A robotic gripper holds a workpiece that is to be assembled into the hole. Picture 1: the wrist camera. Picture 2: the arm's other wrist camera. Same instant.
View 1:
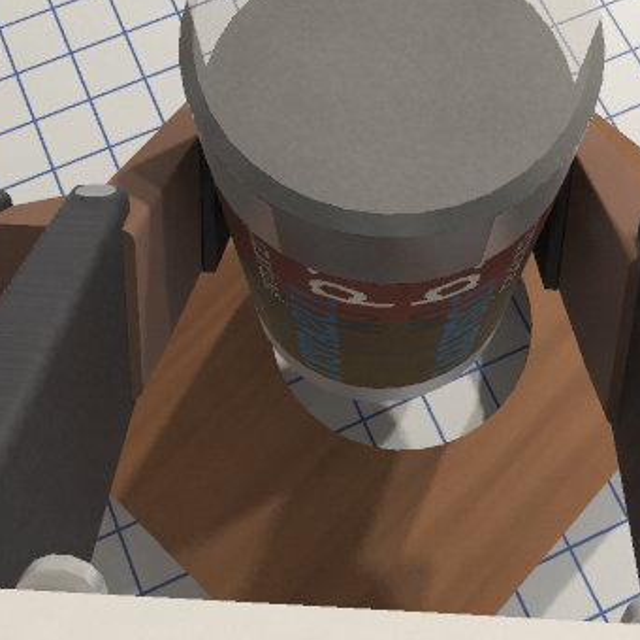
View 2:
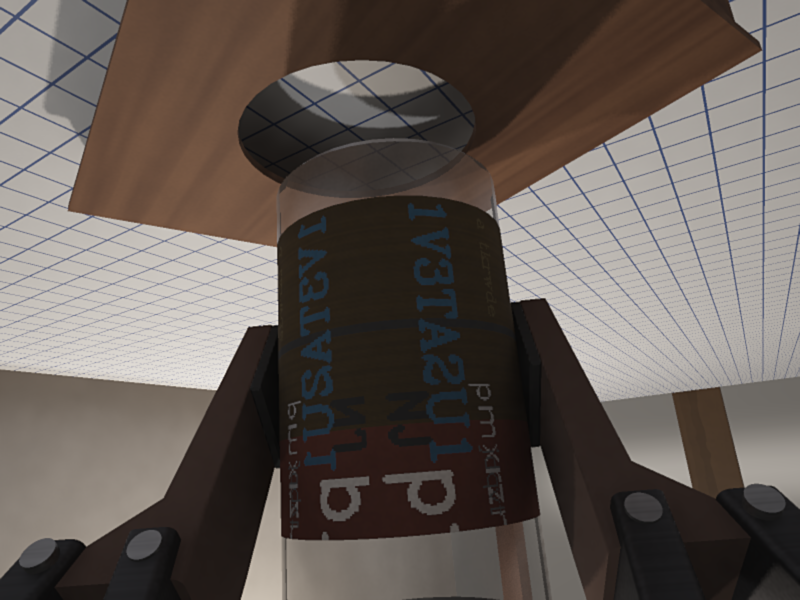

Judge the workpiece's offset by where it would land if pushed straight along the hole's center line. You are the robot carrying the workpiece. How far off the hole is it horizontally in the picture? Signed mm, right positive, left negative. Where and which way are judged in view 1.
-5.3 mm
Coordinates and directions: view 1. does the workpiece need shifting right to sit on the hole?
yes
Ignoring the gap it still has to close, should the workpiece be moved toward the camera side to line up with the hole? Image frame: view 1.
Yes
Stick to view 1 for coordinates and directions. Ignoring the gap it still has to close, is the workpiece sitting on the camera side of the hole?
No
